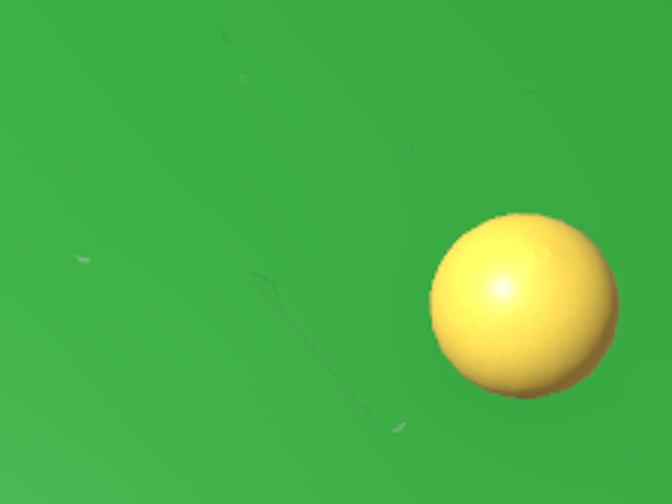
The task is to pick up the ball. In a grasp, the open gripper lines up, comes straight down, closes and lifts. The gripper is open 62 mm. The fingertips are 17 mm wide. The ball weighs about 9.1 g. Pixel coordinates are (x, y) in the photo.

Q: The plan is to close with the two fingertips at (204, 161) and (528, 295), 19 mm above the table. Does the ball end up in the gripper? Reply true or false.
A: false
